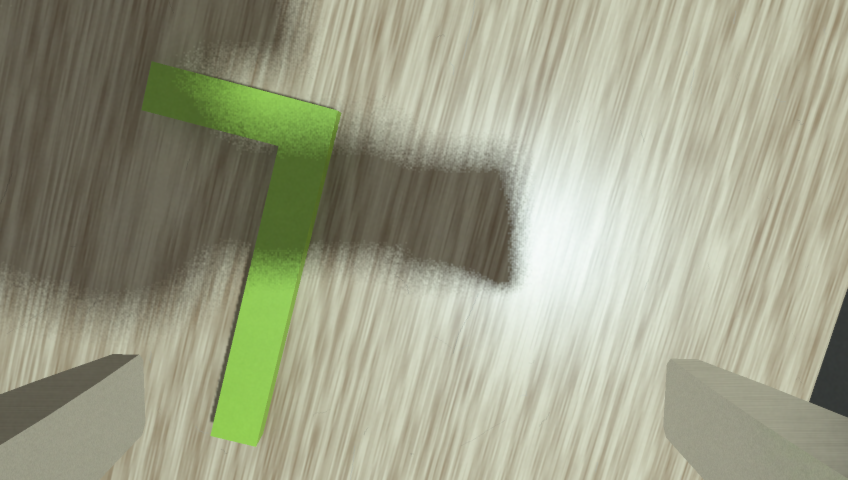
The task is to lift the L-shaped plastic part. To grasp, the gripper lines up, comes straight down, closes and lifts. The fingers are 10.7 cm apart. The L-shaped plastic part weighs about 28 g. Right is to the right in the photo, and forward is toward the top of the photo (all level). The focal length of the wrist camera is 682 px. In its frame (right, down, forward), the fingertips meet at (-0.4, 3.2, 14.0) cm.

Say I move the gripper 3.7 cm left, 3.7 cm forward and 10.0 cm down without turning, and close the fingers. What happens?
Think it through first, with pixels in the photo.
Open fingertips: (142, 187) and (454, 191)
Their height above the table: 0.5 cm
Way in: clear.
The fingers overlap it by 0.7 cm from their tips.
Width at the pads: 2.0 cm
Once gripped, the pads press on it head-on.
Weight: about 28 g
Center of mass: (260, 228), 1.8 cm horizontally from the middle of where it's gripped
The pads can hold that.
Answer: It's held firmly, and lifts cleanly.

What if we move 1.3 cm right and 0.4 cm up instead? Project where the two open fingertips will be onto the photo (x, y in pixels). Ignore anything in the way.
(200, 398) and (734, 401)

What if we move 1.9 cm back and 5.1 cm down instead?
(218, 395) and (595, 398)

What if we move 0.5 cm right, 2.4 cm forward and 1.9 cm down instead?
(193, 261) and (659, 266)

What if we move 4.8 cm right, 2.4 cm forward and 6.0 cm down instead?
(386, 240) and (753, 244)
